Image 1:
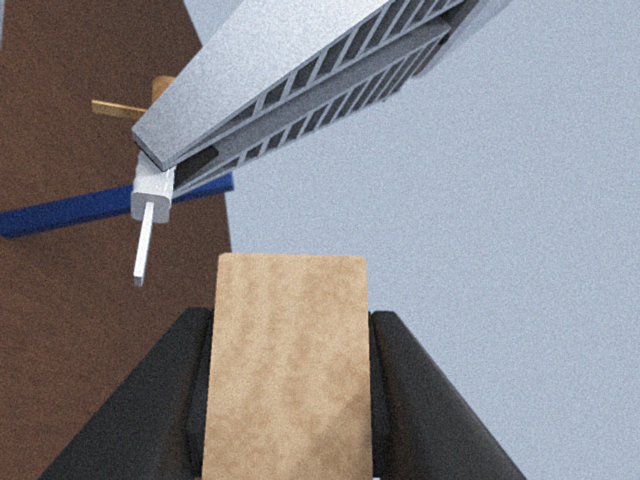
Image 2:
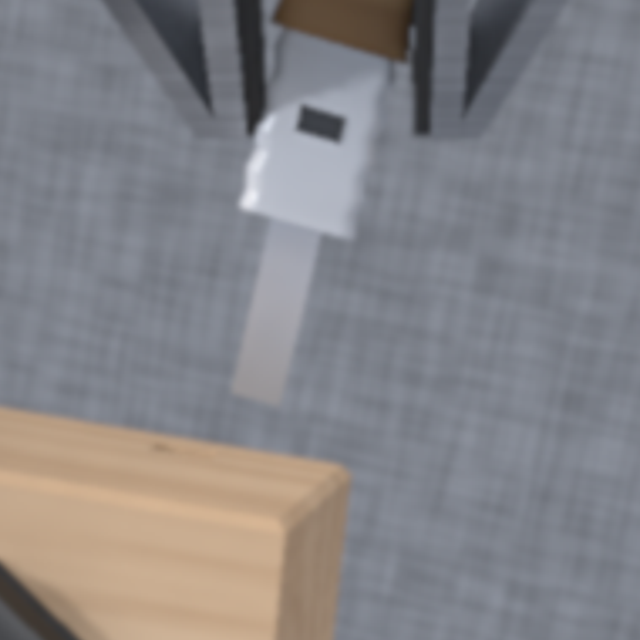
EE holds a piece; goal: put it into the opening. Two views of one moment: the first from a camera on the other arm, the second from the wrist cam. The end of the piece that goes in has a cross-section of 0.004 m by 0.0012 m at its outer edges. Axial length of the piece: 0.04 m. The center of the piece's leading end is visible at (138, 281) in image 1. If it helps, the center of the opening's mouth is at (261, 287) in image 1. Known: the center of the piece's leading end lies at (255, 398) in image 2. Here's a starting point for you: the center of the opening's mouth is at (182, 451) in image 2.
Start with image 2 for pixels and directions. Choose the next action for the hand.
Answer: Swing the piece's rear end 8° to the left, pivoting on its tip. Turn it 13° clockwise, as seen from its rear end. Shift the piece 5 mm to the left and 19 mm nearer to the camera. Then slide it straight in.
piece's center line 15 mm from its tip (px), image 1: (151, 203)
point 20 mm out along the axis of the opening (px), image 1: (266, 178)
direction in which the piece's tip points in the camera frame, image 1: [0.02, 0.87, -0.50]
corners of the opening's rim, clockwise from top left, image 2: (148, 448), (156, 444), (217, 454), (210, 458)
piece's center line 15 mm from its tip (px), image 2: (301, 205)
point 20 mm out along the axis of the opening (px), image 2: (204, 145)
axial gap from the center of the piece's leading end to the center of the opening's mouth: 1 mm
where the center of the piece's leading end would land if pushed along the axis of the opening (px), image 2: (254, 406)
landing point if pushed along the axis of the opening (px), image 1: (137, 285)
